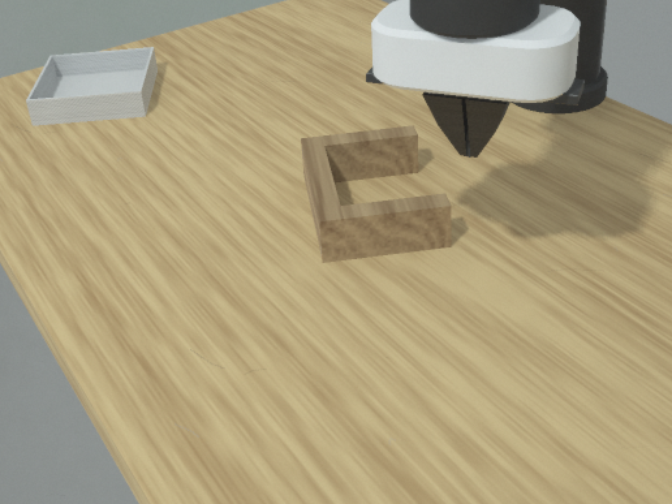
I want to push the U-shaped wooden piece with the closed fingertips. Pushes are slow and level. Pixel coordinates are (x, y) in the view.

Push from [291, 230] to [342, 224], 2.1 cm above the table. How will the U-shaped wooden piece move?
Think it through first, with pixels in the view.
In the view, it goes mostly right.
The center of mass is at [355, 191]. Projected to the push's height, it's at [354, 186].
The push's line passes below the center of mass.
Pushing right, below the center of mass, turns it counterclockwise.
Answer: It slides, and turns counterclockwise by about 15° (seen from above).
